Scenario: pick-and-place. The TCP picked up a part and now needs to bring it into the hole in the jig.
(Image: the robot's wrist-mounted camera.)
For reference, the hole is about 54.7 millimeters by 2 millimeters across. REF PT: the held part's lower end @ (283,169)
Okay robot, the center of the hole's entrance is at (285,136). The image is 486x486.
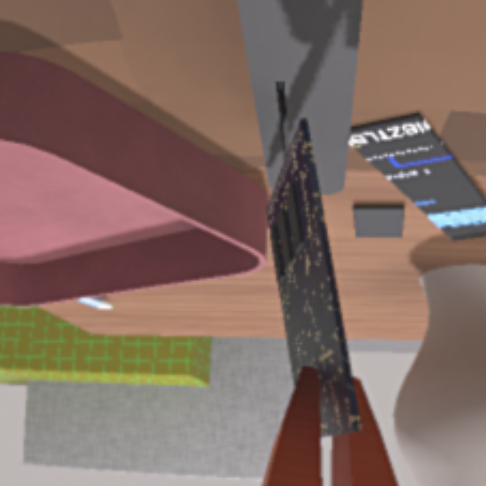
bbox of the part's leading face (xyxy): [266, 119, 306, 207]
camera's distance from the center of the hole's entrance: 17.5 cm
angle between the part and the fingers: 43 deg
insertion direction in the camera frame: [0.02, -0.98, 0.17]
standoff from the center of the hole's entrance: 9.6 mm
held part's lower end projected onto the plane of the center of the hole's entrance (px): (285,136)
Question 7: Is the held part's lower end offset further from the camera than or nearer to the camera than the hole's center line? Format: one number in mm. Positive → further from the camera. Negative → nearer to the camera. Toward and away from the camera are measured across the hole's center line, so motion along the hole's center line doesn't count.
0.2
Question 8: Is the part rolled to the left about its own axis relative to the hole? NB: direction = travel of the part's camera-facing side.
no
